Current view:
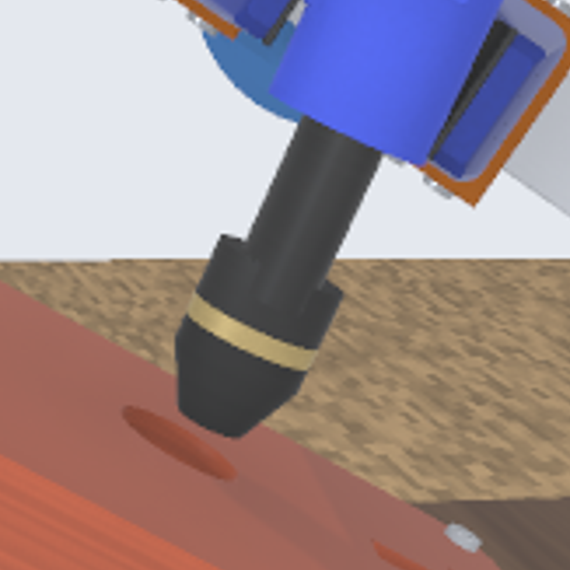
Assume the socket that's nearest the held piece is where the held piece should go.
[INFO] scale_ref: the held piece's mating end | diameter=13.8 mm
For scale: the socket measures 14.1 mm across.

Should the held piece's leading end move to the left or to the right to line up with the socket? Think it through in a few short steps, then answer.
Tip at (209, 422), socket at (179, 443)
Gap along the axis ≈ 3.4 mm
Pushed straight in, it lands at (193, 450)
Its miss has a component of 15.3 px to the right
Scale that way ≈ 9.69 px/mm
Offset = 15.3 / 9.69 = 1.6 mm
Answer: Left

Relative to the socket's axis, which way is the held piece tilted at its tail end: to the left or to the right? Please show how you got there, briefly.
Tip at (209, 422)
30 mm back along its center line: (338, 145)
If it were straight, that would be at (363, 159)
The difference has a component of 29.4 px to the left
At about 10.27 px/mm, that's 29.4 / 10.27 = 2.9 mm
Its tail end leans asin(2.9 / 30) = 6° that way, so its tip points to the right
Answer: Left

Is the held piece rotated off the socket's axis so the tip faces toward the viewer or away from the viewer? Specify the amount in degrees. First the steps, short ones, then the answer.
If it were straight, the held piece would be seen about 78° from end-on
It's seen about 78° from end-on
Its tail end leans 78 - 78 = 0°
Answer: 0°
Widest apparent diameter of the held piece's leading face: 70 px
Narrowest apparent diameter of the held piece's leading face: 15 px
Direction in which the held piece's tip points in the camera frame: [-0.41, 0.84, 0.37]
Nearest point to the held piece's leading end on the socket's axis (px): (196, 414)
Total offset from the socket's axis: 1.6 mm
